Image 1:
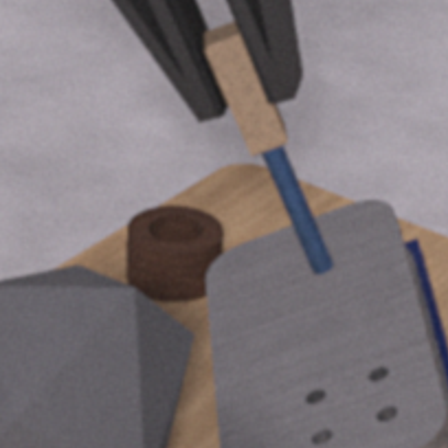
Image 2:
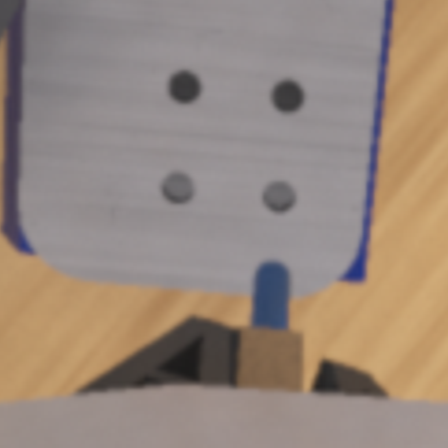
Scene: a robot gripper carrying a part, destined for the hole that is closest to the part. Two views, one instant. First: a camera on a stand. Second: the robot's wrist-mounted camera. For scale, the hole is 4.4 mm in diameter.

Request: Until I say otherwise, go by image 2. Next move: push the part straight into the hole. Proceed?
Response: Yes. It's lined up and straight, so slide it straight in.
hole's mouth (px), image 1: (387, 414)
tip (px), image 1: (323, 267)
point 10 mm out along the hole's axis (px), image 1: (370, 375)
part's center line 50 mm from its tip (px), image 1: (223, 36)
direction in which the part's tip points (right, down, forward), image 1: [0.33, 0.77, 0.55]
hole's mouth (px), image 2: (279, 196)
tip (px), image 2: (272, 277)
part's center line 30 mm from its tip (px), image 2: (266, 365)
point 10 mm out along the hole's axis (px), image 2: (277, 216)
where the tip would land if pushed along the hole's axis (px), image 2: (279, 196)
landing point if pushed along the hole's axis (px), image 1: (386, 413)
